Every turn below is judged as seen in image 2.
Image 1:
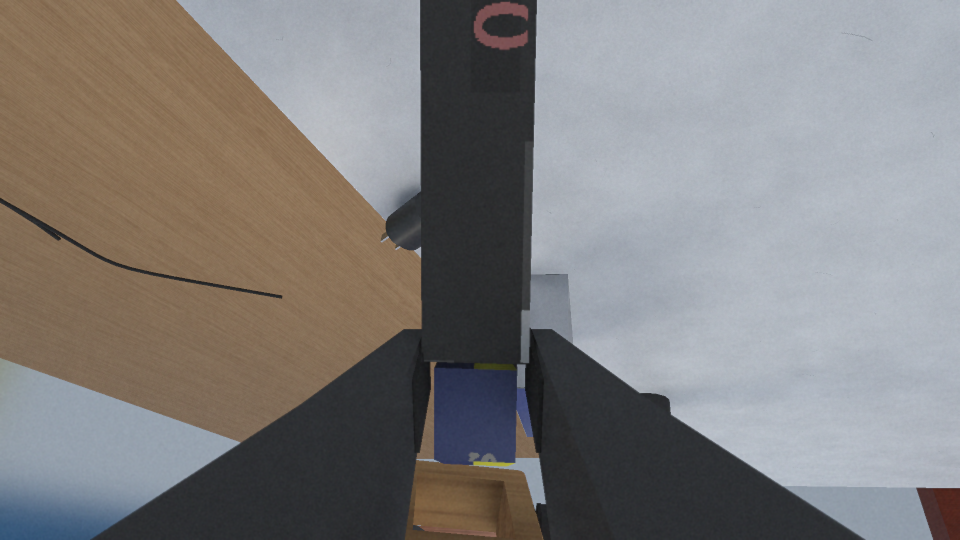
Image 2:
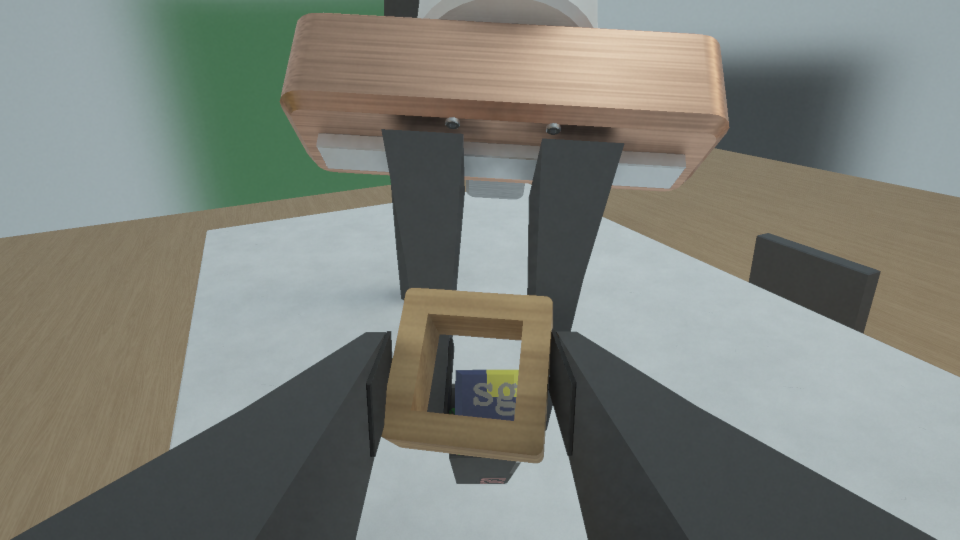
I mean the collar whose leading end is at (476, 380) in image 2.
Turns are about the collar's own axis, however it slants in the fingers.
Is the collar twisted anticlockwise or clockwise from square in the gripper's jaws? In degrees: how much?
Clockwise, 7.6 degrees
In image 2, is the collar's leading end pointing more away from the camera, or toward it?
Away
